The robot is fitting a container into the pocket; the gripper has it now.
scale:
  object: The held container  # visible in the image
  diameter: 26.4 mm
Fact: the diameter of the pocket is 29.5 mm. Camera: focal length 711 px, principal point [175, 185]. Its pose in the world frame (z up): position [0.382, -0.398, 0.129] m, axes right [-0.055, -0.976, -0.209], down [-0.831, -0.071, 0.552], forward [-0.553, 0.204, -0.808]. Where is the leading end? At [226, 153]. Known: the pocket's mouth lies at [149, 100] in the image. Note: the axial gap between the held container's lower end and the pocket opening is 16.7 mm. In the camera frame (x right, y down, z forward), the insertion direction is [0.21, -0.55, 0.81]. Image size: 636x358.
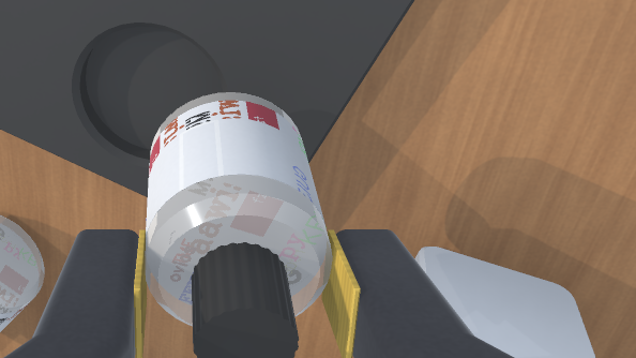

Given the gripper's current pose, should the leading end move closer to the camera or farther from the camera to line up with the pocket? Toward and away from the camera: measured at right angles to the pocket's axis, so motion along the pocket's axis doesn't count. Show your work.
Leading end at [226, 153], pocket at [149, 100]
Gap along the axis ≈ 16.7 mm
Pushed straight in, it lands at [239, 109]
Its miss has a component of 26.1 px closer to the camera
Scale that way ≈ 4.49 px/mm
Offset = 26.1 / 4.49 = 5.8 mm
=> Farther

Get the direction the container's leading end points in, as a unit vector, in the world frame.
[0.04, 0.21, -0.98]

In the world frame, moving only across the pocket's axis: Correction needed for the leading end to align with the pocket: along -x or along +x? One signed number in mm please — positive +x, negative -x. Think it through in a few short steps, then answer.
Move right ≈ -16.9 mm, along [-0.38, -0.93, 0.00]
Move farther from the camera ≈ 5.8 mm, along [-0.93, 0.38, 0.00]
x: -16.9 × -0.38 + 5.8 × -0.93 = 1.0 mm
=> 1.0

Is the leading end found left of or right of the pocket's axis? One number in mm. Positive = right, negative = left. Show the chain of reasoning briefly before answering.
Leading end at [226, 153], pocket at [149, 100]
Gap along the axis ≈ 16.7 mm
Pushed straight in, it lands at [239, 109]
Its miss has a component of 86.7 px right
Scale that way ≈ 5.12 px/mm
Offset = 86.7 / 5.12 = 16.9 mm
=> 16.9

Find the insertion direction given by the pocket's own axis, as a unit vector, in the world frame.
[0.00, 0.00, -1.00]

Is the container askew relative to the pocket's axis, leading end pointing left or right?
Left

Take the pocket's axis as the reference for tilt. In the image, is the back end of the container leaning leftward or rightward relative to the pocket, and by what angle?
Rightward, 12°

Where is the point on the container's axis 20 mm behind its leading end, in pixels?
[233, 226]

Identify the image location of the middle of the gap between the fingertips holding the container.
[235, 264]

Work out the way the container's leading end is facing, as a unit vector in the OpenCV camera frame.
[0.00, -0.59, 0.81]
